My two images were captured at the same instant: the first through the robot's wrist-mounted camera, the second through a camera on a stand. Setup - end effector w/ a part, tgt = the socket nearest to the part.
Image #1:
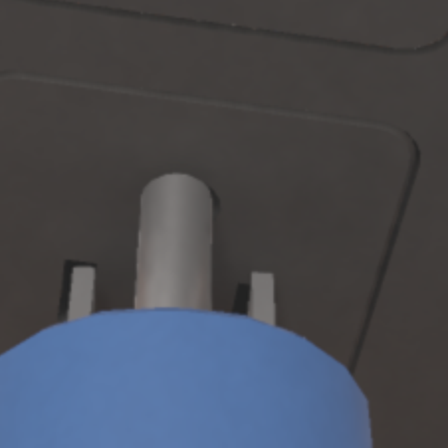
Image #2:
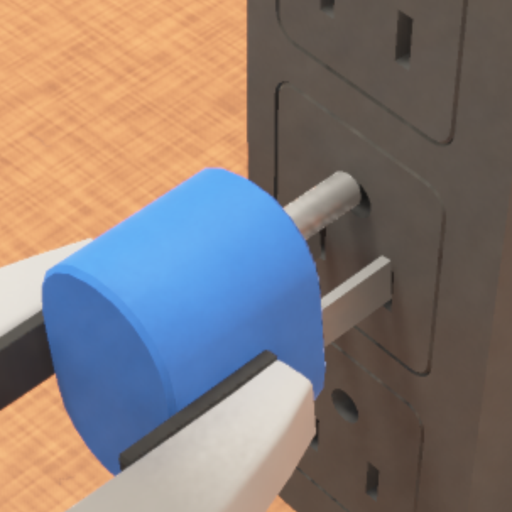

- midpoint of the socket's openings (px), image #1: (170, 259)
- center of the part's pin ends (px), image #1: (174, 248)
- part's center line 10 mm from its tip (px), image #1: (169, 380)
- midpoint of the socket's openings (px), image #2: (353, 232)
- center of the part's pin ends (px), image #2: (351, 223)
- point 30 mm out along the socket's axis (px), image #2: (173, 344)
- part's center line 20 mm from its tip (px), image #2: (238, 302)
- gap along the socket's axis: 0.6 mm
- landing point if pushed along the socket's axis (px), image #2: (355, 221)
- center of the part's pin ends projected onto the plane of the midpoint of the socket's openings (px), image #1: (175, 240)
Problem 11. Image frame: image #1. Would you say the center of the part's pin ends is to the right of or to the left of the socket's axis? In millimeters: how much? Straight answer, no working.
0.2 mm right
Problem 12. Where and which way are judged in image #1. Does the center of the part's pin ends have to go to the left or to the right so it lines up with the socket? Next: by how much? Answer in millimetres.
0.2 mm left
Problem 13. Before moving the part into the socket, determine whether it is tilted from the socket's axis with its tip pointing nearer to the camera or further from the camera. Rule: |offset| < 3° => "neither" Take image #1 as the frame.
neither
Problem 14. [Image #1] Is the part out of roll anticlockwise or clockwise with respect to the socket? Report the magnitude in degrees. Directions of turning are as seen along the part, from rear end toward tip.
5° anticlockwise
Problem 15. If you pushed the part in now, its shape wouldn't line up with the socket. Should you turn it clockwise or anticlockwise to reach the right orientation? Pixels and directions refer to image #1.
Turn it clockwise.
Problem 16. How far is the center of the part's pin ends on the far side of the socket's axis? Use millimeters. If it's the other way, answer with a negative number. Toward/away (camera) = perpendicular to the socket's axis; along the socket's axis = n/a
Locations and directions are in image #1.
-2.0
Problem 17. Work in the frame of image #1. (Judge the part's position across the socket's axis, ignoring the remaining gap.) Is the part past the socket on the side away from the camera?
No
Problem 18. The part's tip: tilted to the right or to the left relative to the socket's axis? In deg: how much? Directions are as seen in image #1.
3° left
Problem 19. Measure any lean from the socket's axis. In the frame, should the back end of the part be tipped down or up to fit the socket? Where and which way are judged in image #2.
up
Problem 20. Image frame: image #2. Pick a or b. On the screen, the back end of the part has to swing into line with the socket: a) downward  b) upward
b
